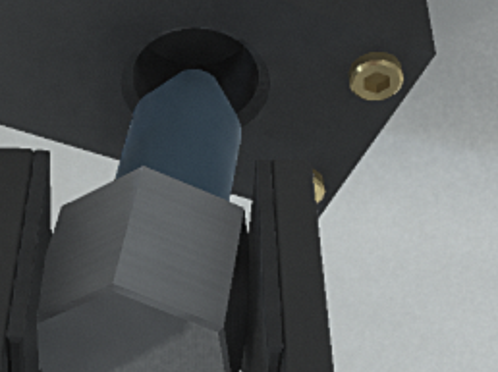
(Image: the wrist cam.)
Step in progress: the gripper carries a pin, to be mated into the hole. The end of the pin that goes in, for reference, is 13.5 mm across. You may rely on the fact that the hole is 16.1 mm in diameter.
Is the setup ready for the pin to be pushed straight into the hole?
No. Tilt the pin's rear end 7.8° right and 2.8° away from the camera, pivoting on its tip. Then guide it straight in.
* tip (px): (195, 88)
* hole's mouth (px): (195, 85)
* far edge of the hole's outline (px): (194, 132)
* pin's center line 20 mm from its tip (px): (170, 194)
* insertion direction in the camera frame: [0.01, -0.75, 0.67]
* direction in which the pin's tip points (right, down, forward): [0.15, -0.70, 0.70]
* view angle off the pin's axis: 39.0°
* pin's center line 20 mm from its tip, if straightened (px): (194, 202)
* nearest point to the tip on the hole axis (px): (195, 88)
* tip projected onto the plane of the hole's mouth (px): (195, 85)
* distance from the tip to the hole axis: 0.1 mm
